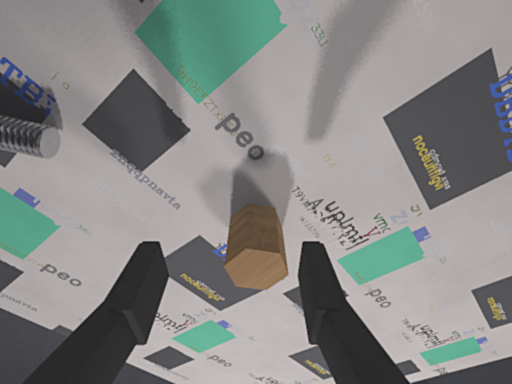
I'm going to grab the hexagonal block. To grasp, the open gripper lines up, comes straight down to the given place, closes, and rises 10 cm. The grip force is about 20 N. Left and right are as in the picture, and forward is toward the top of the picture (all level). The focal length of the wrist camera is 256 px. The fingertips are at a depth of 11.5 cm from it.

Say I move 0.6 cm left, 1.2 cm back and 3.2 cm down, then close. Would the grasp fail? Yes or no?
Yes

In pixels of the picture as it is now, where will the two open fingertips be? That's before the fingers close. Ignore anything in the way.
[175, 231] and [279, 231]

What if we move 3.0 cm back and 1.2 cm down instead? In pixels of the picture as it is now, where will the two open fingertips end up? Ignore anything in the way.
[182, 280] and [291, 280]
